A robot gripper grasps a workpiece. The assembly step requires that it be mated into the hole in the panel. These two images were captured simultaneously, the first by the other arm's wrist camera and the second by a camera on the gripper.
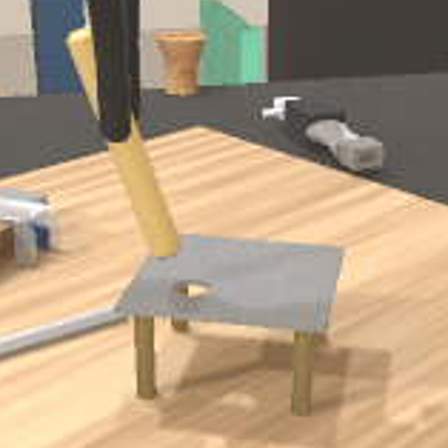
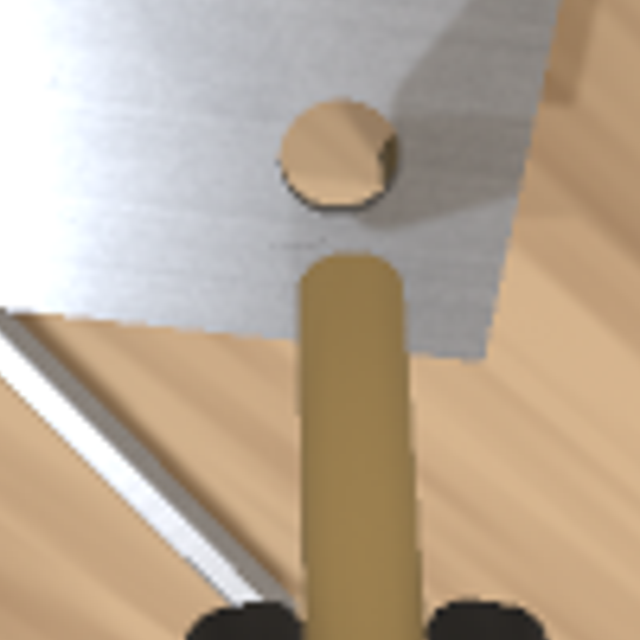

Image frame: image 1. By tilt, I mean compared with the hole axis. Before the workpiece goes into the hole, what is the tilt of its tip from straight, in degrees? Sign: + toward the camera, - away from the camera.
+3°

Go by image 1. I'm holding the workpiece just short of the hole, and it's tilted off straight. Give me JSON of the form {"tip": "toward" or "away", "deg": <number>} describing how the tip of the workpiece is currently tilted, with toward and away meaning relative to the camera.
{"tip": "toward", "deg": 3}

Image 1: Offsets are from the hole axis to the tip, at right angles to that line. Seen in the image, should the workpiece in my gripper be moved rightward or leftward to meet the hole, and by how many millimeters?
Rightward, 6 mm

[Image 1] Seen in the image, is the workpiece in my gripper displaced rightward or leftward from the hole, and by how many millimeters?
Leftward, 6 mm

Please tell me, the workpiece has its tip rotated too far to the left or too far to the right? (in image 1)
Too far to the right.

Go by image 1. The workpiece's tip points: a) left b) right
b
